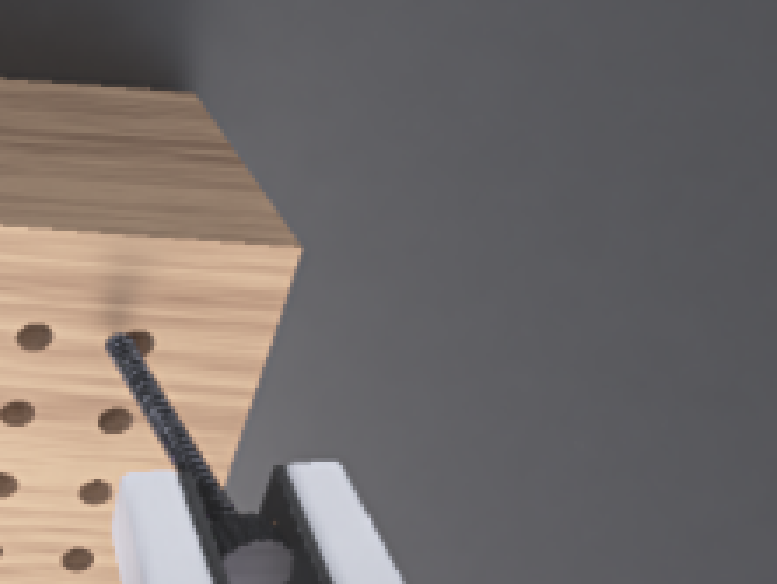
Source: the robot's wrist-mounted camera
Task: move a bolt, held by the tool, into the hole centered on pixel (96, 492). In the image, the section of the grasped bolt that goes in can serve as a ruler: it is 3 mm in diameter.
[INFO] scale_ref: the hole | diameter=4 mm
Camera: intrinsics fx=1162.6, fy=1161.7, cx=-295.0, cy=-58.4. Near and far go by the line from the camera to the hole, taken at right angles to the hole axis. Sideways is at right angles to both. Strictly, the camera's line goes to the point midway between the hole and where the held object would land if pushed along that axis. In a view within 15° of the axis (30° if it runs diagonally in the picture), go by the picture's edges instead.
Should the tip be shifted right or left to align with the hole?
left

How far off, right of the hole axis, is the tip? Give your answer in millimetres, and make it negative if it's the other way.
8

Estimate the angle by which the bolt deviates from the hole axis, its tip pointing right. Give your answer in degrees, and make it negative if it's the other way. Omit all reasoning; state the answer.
-7

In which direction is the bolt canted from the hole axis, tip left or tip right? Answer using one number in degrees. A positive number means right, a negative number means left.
-7

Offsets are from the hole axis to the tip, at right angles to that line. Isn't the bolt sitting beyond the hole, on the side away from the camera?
No

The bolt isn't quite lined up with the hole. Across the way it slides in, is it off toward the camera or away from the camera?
toward

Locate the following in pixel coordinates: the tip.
[117, 342]

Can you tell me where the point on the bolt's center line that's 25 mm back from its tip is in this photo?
[239, 546]

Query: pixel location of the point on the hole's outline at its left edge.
[79, 497]

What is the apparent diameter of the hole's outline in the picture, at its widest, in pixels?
35 px

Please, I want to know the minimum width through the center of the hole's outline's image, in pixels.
25 px

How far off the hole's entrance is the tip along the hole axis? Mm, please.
1 mm

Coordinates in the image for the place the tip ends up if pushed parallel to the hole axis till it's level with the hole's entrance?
[114, 333]

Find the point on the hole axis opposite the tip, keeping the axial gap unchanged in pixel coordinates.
[99, 501]
